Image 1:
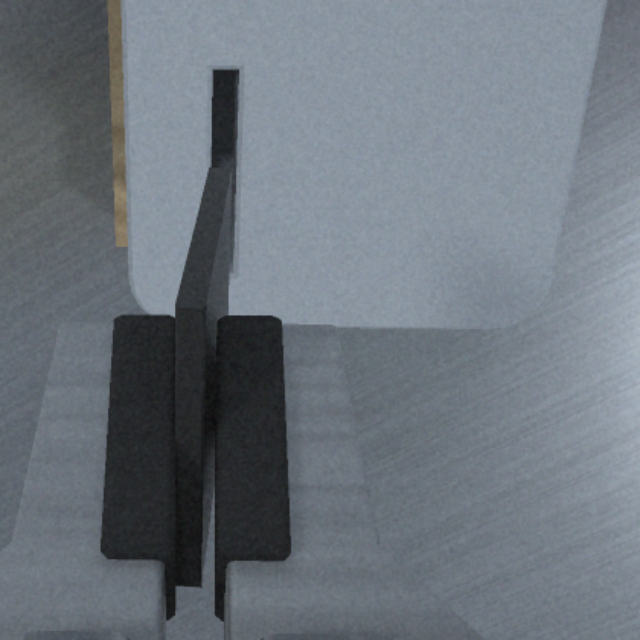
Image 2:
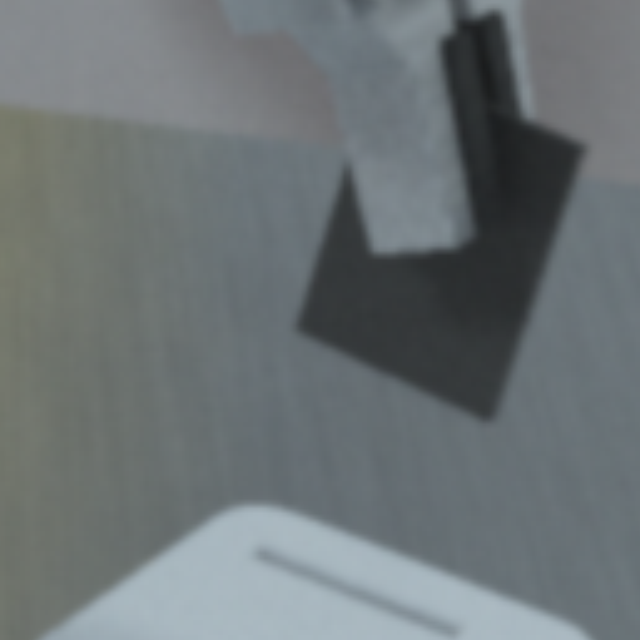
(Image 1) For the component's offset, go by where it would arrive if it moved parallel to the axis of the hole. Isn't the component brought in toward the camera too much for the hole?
No
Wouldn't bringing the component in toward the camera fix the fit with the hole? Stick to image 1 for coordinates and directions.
Yes
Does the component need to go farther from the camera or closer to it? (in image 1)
Closer to the camera, by 1 mm.
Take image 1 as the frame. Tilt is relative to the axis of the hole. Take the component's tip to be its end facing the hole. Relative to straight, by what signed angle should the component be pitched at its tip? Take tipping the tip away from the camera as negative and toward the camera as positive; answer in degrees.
+5°
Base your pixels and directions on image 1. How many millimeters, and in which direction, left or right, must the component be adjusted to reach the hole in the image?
1 mm, right
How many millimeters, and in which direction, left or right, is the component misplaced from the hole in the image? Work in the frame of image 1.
1 mm, left
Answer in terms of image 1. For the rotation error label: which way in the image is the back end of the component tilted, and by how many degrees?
Left, 4°
